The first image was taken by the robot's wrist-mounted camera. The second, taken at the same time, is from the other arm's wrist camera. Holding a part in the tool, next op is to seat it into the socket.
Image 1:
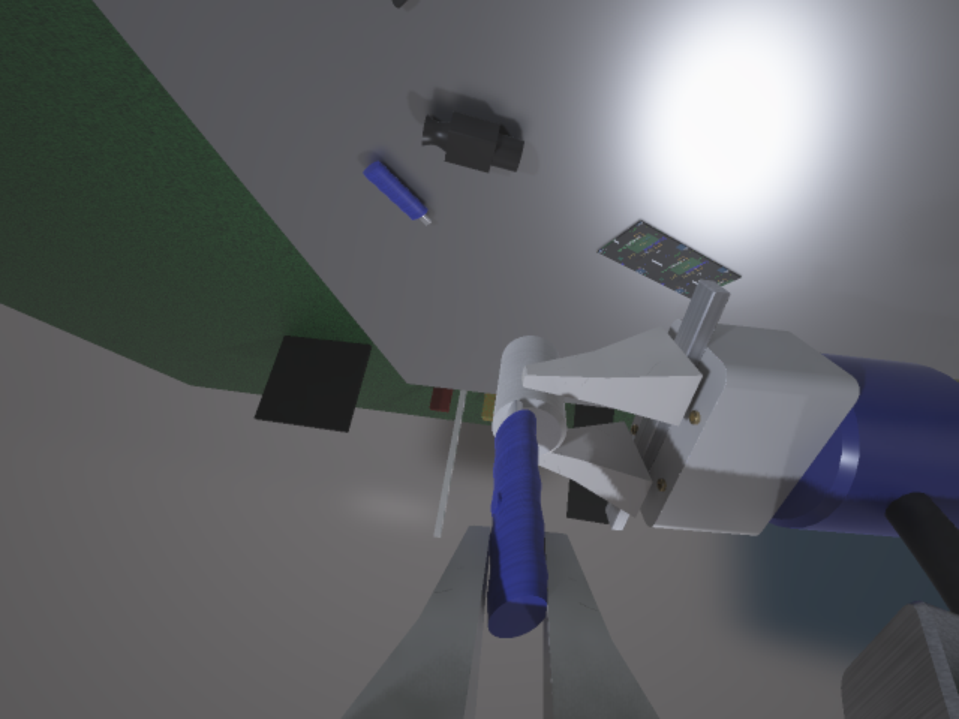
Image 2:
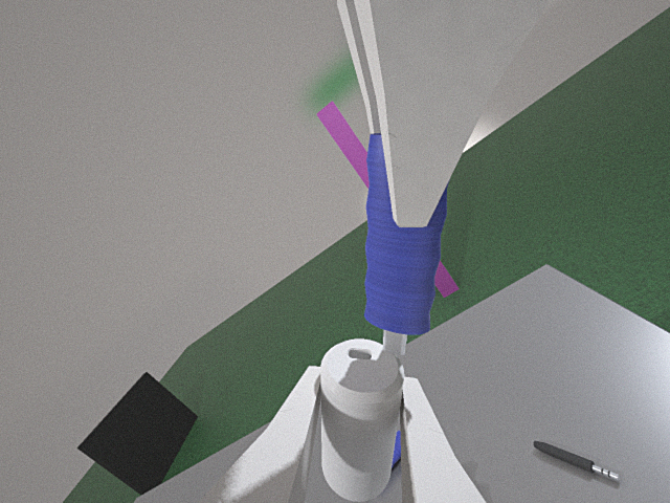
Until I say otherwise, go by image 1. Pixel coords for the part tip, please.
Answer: (514, 408)
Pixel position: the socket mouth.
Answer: (517, 433)
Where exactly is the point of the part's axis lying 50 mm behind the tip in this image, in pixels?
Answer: (516, 531)
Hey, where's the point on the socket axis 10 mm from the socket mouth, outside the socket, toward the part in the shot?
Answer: (516, 451)
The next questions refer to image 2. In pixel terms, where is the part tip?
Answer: (393, 350)
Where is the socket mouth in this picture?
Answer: (360, 353)
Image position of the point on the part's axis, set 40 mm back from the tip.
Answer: (401, 248)
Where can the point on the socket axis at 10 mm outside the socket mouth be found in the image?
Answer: (361, 330)
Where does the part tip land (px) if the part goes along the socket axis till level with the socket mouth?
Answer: (393, 351)
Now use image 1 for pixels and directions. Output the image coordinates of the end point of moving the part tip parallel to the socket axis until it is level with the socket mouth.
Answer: (514, 407)
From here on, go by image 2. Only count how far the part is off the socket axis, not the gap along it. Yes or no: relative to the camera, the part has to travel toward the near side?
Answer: Yes
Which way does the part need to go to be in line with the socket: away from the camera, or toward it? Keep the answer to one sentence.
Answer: It needs to go toward the camera.
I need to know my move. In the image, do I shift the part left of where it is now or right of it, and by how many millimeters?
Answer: Left of it, 12 mm
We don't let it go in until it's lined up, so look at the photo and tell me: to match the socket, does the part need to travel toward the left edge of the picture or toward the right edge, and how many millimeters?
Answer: Toward the left edge, 12 mm
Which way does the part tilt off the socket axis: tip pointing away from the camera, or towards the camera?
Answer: away
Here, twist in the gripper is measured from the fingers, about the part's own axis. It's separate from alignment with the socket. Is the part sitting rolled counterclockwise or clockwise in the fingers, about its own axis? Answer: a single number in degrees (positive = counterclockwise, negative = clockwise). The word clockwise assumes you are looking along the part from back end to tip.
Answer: -23
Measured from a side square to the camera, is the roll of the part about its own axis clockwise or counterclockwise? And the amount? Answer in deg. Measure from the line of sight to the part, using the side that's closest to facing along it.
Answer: clockwise, 10°
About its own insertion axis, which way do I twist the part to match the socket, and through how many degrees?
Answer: Counterclockwise, through 17 degrees.
